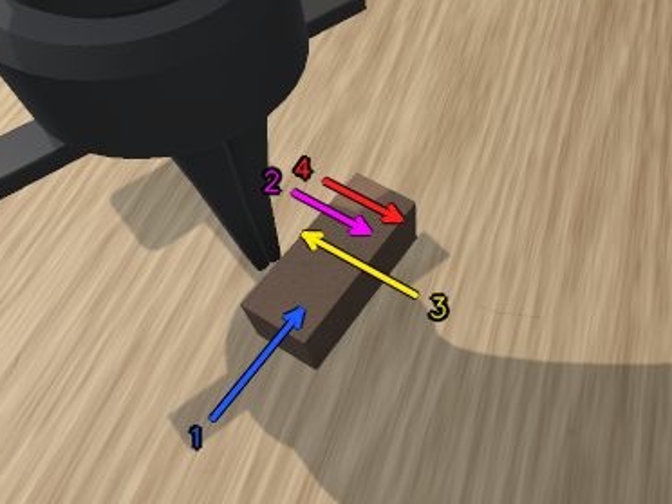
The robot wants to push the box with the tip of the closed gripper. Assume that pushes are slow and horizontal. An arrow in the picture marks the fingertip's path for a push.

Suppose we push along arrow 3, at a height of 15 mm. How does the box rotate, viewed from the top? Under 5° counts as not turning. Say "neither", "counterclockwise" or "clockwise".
counterclockwise
